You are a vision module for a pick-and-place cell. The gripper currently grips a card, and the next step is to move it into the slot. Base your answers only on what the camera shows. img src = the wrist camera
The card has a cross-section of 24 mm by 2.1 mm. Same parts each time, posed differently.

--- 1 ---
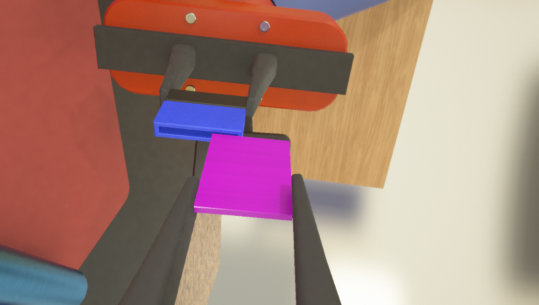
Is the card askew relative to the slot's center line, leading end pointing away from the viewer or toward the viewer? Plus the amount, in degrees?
0°
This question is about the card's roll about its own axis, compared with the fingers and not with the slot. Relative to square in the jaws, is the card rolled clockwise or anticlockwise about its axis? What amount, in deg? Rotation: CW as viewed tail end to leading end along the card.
Clockwise, 9°
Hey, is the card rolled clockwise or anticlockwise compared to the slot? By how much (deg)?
0°
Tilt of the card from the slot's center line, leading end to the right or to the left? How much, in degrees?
0°
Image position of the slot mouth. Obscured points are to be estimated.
[198, 134]
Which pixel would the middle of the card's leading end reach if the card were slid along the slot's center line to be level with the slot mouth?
[251, 139]

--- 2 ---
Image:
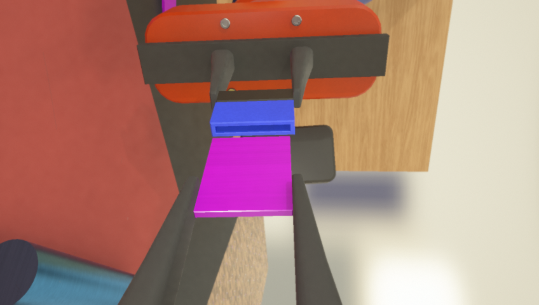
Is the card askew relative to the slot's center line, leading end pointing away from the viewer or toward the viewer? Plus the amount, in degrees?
0°
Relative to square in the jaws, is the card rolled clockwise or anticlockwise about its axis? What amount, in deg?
0°
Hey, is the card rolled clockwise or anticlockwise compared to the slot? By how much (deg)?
0°
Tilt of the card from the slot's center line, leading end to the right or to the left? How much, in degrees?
0°
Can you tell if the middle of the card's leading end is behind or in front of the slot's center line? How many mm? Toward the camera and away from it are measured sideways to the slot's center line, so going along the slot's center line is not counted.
0.0 mm
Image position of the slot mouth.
[252, 129]
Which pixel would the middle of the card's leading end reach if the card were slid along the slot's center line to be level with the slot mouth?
[252, 129]

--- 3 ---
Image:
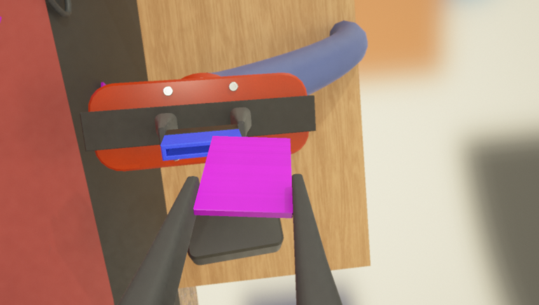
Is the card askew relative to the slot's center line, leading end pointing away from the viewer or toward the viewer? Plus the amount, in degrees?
Toward, 18°
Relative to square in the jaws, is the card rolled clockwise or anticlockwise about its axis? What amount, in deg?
Clockwise, 4°
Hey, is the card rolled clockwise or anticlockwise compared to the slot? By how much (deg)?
Clockwise, 3°
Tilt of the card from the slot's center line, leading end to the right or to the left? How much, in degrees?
Right, 14°
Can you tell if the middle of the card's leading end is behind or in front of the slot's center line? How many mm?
In front, 3.3 mm
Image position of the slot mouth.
[202, 149]
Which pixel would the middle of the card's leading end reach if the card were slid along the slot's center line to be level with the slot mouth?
[247, 130]

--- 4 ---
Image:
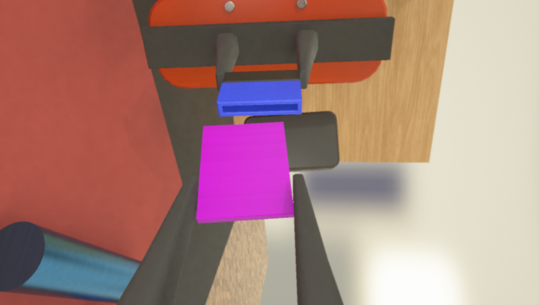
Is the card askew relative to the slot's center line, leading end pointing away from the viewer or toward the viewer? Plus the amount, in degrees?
Toward, 12°
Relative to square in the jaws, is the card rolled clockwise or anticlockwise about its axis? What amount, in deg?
Clockwise, 2°
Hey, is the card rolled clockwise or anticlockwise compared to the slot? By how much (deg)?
Clockwise, 2°
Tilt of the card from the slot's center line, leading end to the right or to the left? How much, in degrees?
Left, 6°
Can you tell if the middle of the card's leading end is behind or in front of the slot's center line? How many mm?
Behind, 0.7 mm
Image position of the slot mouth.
[259, 108]
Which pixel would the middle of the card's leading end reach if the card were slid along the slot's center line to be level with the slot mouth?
[246, 109]

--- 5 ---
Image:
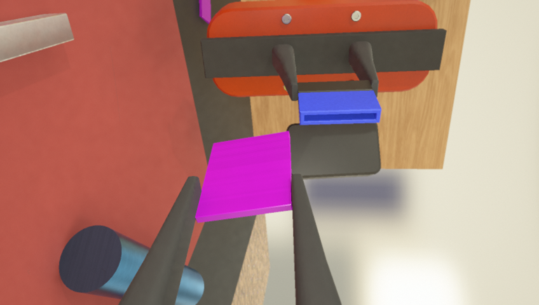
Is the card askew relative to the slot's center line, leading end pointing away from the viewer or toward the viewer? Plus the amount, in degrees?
0°
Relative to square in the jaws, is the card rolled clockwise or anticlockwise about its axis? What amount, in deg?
Anticlockwise, 9°
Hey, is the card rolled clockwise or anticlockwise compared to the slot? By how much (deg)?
Anticlockwise, 9°
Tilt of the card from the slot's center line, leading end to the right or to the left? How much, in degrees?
0°
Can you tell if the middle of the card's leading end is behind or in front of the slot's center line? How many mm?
In front, 3.2 mm
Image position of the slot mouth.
[340, 117]
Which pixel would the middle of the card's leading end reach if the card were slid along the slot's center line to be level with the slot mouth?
[254, 116]

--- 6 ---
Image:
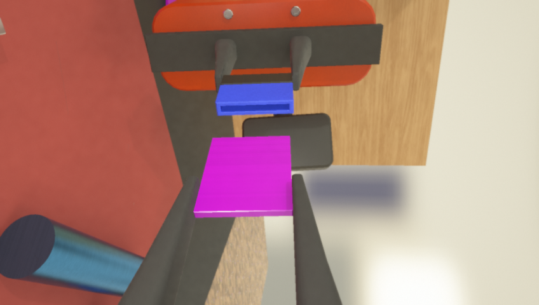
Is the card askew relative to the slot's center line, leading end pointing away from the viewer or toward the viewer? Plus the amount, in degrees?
0°
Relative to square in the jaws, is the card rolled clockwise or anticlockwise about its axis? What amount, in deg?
0°
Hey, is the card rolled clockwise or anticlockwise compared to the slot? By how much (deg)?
0°
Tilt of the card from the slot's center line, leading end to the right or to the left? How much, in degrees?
0°
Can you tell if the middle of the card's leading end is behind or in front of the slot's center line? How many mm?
Behind, 0.1 mm
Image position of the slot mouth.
[254, 108]
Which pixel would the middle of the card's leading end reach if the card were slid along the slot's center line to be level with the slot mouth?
[254, 108]

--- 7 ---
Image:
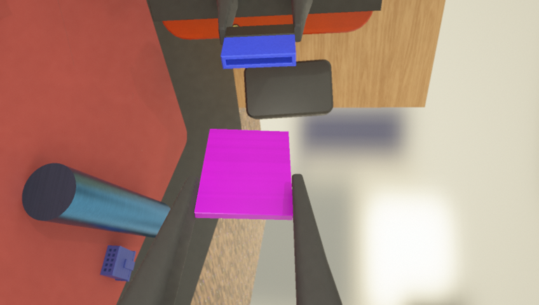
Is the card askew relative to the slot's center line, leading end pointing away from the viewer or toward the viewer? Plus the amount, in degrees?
Away, 2°
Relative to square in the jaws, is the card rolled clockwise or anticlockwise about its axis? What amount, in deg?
Clockwise, 5°
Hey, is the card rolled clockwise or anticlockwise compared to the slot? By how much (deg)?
Clockwise, 5°
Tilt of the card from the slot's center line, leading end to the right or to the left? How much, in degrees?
0°
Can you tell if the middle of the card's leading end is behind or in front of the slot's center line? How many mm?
Behind, 3.2 mm
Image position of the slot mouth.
[258, 61]
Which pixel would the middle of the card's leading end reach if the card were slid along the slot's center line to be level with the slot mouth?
[254, 68]

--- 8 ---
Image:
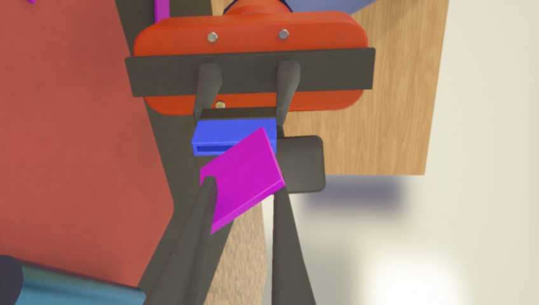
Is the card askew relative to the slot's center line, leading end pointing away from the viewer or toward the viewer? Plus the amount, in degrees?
Away, 11°
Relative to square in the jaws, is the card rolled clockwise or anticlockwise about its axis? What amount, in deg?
Anticlockwise, 31°
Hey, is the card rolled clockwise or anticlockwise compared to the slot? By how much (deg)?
Anticlockwise, 31°
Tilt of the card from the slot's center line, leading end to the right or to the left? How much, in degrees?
Left, 9°
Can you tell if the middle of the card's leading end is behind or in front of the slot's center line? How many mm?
In front, 2.0 mm
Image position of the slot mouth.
[233, 148]
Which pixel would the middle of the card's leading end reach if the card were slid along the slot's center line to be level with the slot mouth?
[233, 143]
